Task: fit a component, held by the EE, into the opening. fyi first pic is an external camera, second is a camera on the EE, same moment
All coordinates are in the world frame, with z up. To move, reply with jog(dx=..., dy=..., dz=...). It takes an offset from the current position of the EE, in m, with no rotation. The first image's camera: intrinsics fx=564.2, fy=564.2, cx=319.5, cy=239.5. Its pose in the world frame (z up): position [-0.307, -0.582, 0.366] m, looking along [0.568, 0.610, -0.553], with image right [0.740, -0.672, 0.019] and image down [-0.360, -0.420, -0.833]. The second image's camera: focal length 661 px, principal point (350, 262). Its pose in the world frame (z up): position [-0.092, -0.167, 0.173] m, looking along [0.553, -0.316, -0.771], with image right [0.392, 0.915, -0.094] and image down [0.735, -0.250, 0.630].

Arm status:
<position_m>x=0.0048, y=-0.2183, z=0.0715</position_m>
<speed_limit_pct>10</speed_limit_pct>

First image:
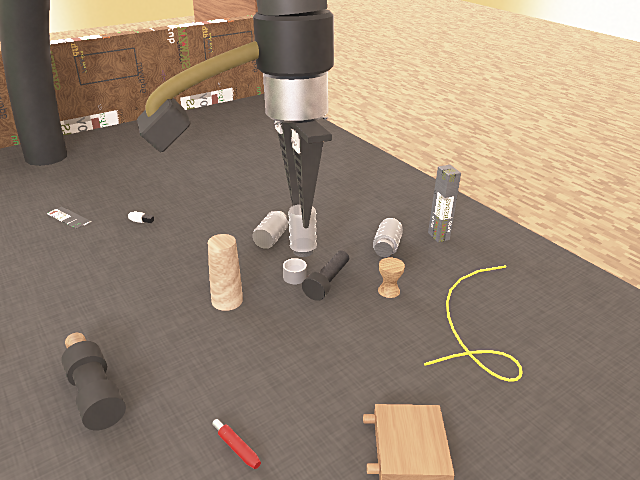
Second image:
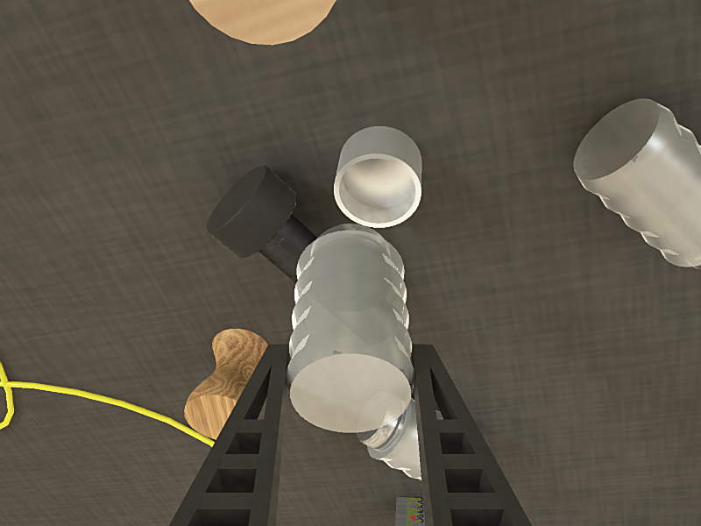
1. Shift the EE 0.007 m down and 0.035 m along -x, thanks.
jog(dx=-0.0350, dy=0.0000, dz=-0.0070)
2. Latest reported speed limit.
10%
